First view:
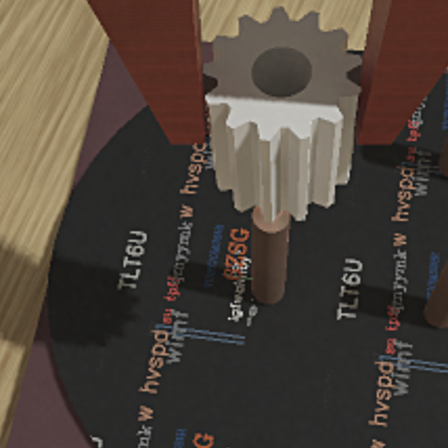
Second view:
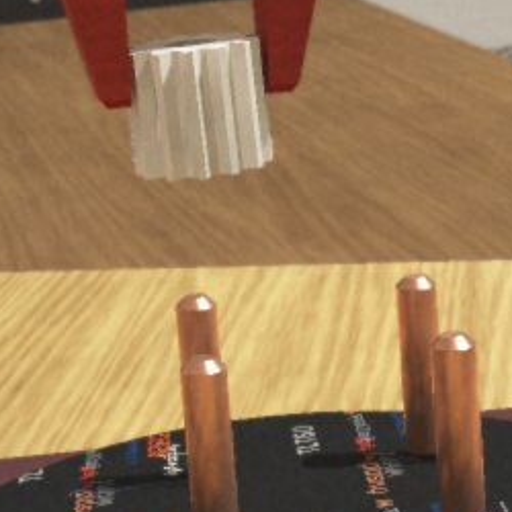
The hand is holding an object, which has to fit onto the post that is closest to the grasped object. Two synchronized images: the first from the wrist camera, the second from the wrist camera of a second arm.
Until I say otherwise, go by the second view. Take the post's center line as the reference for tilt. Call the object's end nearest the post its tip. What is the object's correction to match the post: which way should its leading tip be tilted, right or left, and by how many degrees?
Left, 2 degrees
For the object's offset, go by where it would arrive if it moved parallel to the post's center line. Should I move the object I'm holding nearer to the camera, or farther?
I should move it farther.
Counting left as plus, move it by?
3.2 mm
